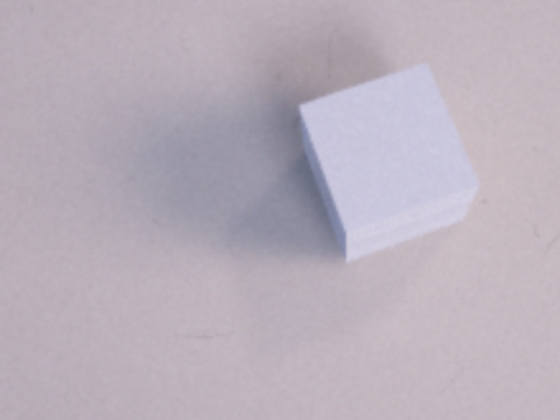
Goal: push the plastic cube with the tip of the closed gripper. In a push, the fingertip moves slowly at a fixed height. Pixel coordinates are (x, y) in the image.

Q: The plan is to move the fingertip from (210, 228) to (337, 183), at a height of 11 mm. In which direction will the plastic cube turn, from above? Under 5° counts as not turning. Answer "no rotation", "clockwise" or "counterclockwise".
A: no rotation
